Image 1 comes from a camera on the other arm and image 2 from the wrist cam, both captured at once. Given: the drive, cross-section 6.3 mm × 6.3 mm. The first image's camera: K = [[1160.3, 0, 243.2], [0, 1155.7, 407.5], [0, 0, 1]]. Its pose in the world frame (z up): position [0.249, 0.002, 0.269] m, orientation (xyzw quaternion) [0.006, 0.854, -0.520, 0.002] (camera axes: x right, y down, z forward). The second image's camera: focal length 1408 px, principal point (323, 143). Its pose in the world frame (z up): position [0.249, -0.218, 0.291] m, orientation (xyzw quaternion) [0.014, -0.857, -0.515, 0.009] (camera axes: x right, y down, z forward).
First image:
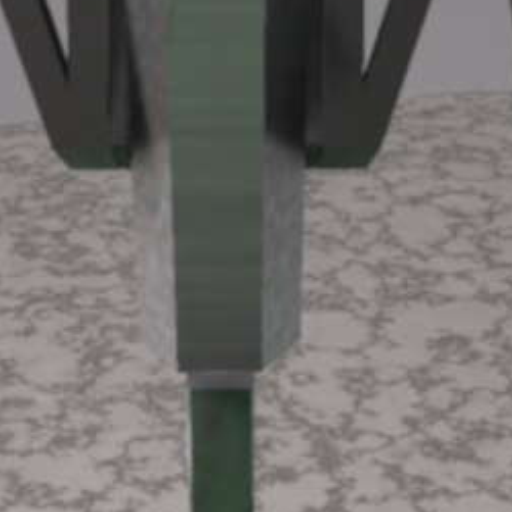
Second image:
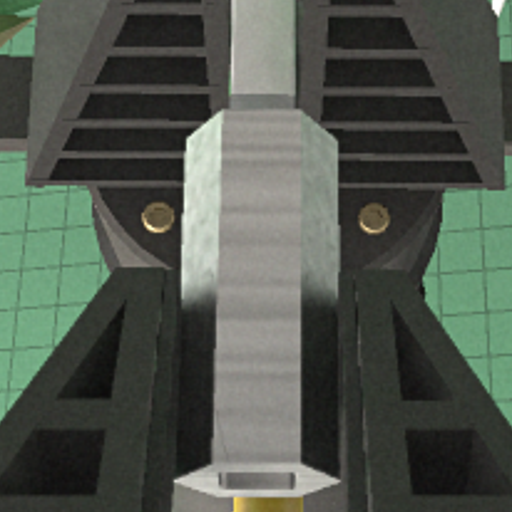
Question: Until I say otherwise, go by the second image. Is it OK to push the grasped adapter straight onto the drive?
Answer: Yes. It's lined up and straight, so push it straight on.
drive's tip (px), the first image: (220, 372)
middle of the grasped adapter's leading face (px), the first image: (220, 342)
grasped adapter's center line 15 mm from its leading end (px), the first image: (218, 185)
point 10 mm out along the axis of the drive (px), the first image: (219, 273)
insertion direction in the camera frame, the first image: [0.00, 0.87, 0.49]
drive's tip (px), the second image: (262, 109)
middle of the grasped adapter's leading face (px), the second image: (262, 137)
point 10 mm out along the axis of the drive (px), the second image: (261, 201)
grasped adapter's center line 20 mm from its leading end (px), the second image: (259, 331)
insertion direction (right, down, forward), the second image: [-0.01, -0.90, 0.44]
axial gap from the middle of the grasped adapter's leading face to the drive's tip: 3.1 mm
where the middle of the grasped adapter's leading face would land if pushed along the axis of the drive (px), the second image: (262, 109)
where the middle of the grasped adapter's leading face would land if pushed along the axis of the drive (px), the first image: (220, 372)
